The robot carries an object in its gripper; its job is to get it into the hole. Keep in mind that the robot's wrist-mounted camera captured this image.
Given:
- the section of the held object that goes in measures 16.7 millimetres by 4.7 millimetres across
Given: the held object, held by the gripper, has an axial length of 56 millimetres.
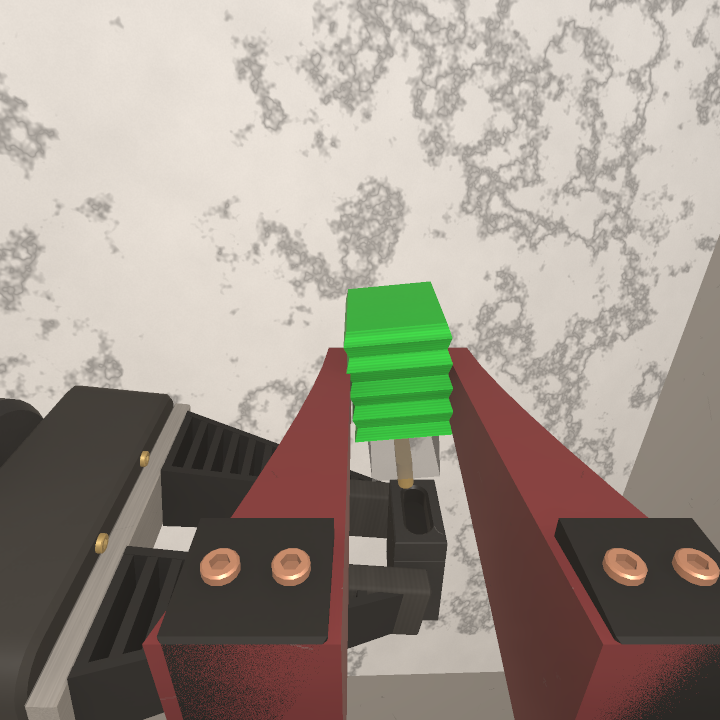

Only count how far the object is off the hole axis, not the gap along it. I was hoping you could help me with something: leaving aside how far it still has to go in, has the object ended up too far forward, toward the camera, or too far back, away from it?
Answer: back

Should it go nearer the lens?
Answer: Yes

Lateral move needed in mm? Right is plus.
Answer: 4.5 mm

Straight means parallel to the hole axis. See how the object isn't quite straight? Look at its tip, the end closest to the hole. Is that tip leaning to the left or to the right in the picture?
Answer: Right

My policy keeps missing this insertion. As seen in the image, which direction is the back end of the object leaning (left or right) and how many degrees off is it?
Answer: Left, 6 degrees

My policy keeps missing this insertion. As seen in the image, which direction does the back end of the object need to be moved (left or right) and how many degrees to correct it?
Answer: Right, 6 degrees
